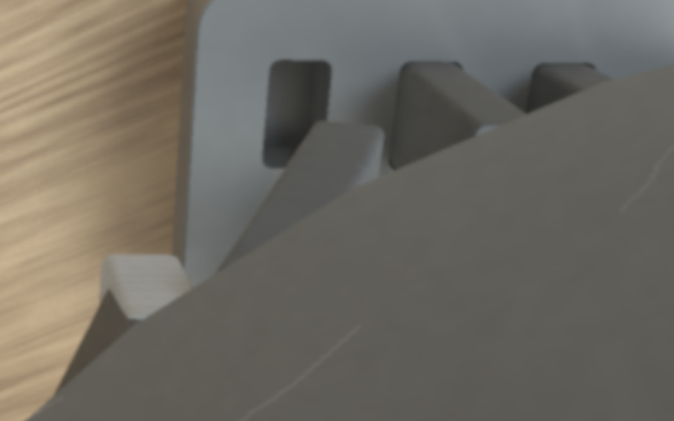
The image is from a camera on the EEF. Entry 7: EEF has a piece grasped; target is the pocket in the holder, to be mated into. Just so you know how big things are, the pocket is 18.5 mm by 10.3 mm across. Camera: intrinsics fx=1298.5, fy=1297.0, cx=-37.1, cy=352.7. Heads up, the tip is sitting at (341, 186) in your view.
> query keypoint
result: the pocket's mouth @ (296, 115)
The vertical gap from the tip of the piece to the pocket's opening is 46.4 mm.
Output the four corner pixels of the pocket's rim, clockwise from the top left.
(269, 59), (333, 60), (322, 169), (260, 168)

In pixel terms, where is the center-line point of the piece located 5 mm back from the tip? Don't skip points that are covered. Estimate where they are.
(335, 196)

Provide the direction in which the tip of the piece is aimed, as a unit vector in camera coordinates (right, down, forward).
[0.38, -0.38, 0.84]

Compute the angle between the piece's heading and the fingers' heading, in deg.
23.0

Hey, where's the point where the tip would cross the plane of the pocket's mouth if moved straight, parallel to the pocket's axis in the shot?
(296, 115)

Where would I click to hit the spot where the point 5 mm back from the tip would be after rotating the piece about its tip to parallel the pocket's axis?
(347, 196)

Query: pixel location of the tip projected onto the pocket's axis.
(341, 186)

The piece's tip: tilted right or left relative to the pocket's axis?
right

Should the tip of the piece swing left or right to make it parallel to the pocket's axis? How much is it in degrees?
16.5 degrees left

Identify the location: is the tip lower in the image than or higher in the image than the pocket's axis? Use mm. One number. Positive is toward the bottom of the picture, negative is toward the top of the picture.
0.1
